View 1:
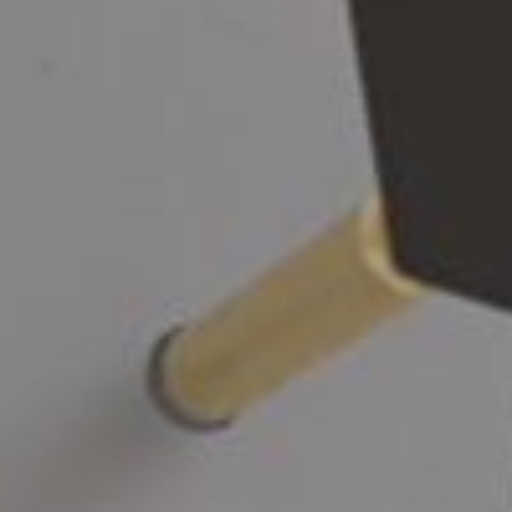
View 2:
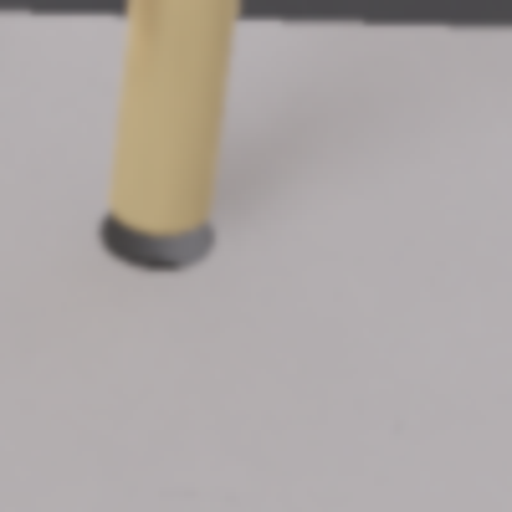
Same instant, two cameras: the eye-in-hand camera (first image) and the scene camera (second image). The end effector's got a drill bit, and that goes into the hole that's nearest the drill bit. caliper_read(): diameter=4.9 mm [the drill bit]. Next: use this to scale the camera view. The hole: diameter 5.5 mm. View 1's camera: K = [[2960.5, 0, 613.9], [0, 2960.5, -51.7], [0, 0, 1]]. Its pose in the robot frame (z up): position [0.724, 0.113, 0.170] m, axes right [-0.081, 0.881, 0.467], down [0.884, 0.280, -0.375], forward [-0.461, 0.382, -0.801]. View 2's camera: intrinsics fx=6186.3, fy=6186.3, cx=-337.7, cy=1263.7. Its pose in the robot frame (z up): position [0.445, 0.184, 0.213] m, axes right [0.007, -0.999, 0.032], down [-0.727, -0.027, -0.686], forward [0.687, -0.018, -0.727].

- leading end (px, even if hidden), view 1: (207, 373)
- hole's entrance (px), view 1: (198, 378)
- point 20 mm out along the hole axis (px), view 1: (361, 259)
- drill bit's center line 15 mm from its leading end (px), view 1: (323, 296)
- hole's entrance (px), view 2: (156, 235)
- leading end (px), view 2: (159, 211)
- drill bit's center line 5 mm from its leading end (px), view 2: (170, 120)
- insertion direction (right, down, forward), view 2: [-0.03, 0.69, 0.73]
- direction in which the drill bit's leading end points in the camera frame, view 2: [-0.04, 0.71, 0.70]
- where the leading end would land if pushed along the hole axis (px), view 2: (156, 233)
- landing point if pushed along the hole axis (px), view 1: (197, 380)
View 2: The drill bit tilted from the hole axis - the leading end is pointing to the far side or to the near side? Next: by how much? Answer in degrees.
2° to the near side
